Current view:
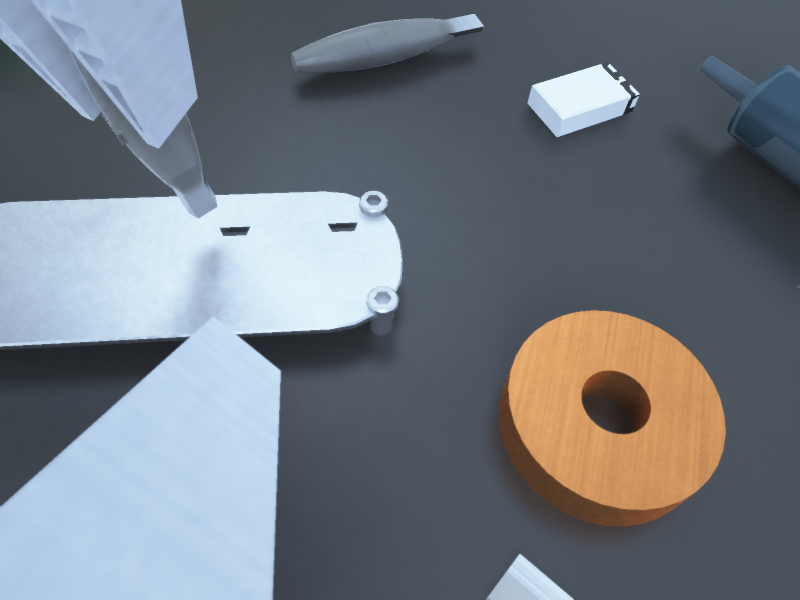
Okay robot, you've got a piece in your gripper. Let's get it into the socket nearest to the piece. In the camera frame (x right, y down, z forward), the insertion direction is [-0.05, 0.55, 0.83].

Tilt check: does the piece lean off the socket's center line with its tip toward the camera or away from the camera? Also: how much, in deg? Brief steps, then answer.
Tip at (205, 209)
20 mm back along its center line: (171, 153)
If it were straight, that would be at (185, 140)
The difference has a component of 9.2 px toward the camera
At about 3.68 px/mm, that's 9.2 / 3.68 = 2.5 mm
Its top leans asin(2.5 / 20) = 7° that way, so its tip points away from the camera
Answer: 7 degrees away

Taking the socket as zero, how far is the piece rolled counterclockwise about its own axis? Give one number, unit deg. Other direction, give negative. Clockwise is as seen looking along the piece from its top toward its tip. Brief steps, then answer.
Across its tip, its midline runs from (192, 217) to (218, 201)
Matched to the socket, that would run from (190, 211) to (220, 207)
So it's rolled about 32° counterclockwise
Answer: 32

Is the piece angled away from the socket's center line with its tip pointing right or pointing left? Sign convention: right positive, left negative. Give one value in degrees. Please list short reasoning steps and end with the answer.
Tip at (205, 209)
20 mm back along its center line: (171, 153)
If it were straight, that would be at (185, 140)
The difference has a component of 17.0 px left
At about 5.44 px/mm, that's 17.0 / 5.44 = 3.1 mm
Its top leans asin(3.1 / 20) = 9° that way, so its tip points right
Answer: 9

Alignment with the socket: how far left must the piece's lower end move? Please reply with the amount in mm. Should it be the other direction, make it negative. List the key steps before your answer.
Tip at (205, 209), socket at (234, 231)
Gap along the axis ≈ 7.7 mm
Pushed straight in, it lands at (211, 231)
Its miss has a component of 22.4 px left
Scale that way ≈ 4.54 px/mm
Offset = 22.4 / 4.54 = 4.9 mm
Answer: -4.9
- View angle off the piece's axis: 37 degrees
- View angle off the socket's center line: 40 degrees
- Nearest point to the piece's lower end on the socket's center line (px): (229, 208)
